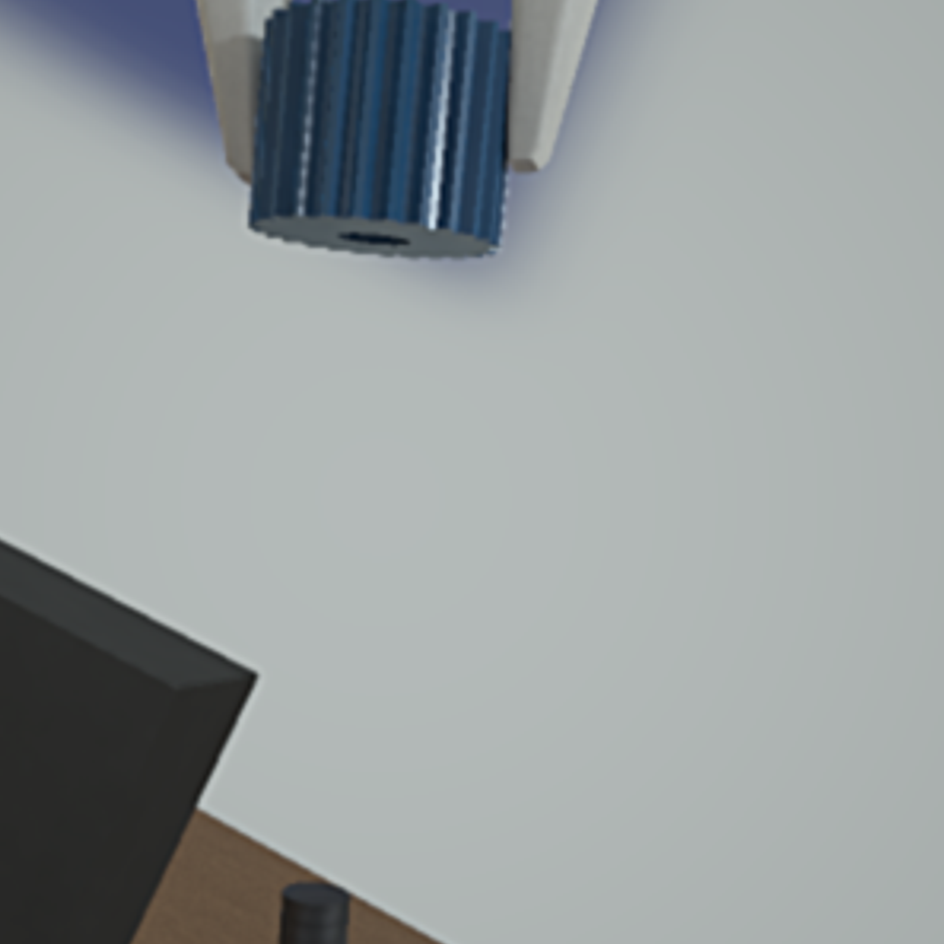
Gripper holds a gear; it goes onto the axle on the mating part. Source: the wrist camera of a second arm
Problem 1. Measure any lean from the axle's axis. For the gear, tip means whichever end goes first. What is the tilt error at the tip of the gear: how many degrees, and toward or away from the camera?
4° away from the camera
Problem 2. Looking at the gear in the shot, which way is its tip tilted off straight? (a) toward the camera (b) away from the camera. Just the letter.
b
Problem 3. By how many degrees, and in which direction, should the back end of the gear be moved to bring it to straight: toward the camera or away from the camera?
4°, away from the camera
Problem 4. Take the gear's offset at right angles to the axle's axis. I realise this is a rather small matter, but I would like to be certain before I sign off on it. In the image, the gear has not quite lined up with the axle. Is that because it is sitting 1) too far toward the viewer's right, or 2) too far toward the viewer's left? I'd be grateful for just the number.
1
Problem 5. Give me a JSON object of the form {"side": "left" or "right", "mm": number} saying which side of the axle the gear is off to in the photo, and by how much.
{"side": "right", "mm": 1.1}
